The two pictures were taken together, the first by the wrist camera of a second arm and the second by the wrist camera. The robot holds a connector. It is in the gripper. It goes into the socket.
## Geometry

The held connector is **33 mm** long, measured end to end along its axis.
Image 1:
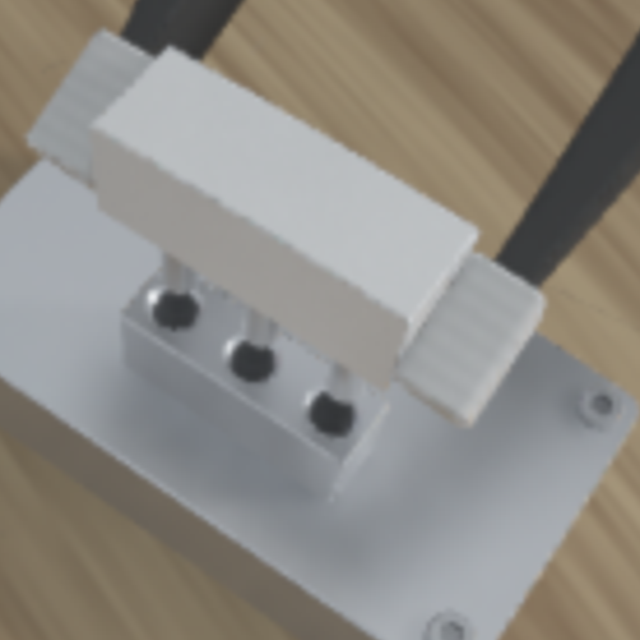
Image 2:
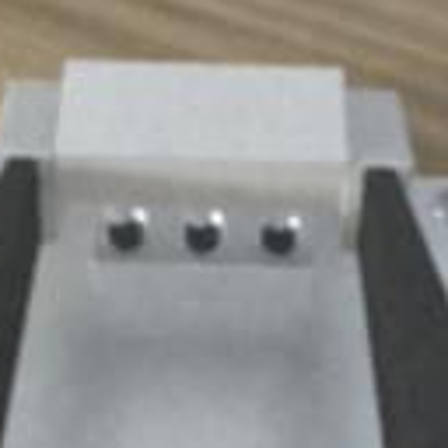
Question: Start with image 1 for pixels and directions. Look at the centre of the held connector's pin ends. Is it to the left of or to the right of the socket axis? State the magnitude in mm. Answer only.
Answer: Right, 0.5 mm

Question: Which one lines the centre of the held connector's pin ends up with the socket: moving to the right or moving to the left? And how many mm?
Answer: Left, 0.5 mm

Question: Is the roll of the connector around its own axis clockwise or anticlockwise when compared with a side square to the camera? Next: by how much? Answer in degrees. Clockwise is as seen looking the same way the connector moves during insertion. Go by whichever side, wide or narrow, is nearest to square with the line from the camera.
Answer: Clockwise, 28°

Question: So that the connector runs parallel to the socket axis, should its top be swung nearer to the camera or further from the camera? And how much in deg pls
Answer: 0°
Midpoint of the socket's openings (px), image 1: (253, 357)
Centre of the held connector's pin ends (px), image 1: (261, 329)
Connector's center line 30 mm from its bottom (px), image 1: (280, 190)
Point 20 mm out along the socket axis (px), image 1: (263, 279)
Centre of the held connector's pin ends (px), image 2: (199, 211)
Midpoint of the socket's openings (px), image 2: (202, 232)
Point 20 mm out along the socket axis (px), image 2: (204, 178)
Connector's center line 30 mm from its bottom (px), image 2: (202, 118)
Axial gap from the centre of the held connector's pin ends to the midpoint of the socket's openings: 8.5 mm
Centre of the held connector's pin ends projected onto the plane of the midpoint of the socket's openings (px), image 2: (198, 233)
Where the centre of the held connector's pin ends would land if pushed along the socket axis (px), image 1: (257, 360)
